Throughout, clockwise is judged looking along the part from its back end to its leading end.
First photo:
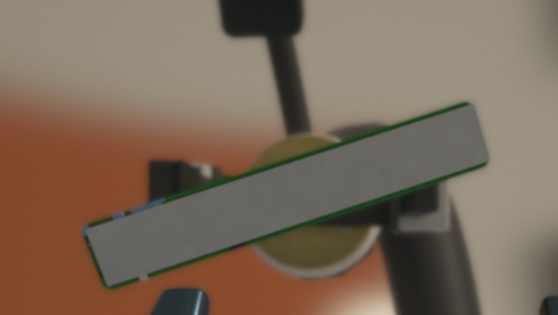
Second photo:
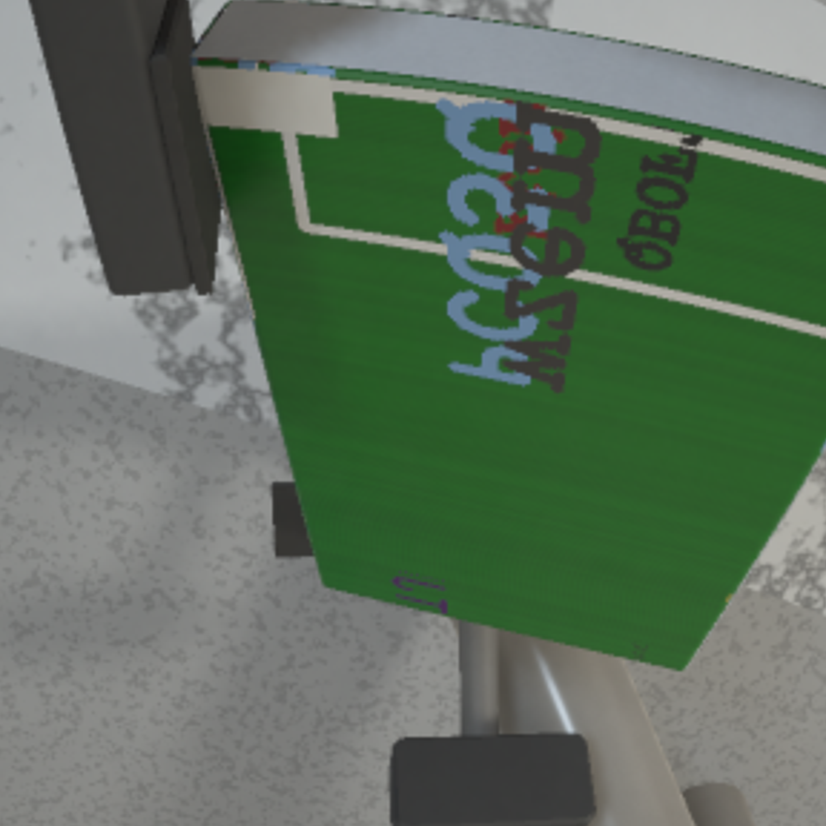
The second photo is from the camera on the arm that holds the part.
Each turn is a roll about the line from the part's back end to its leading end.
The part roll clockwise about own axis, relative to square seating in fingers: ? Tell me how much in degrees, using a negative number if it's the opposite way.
+19
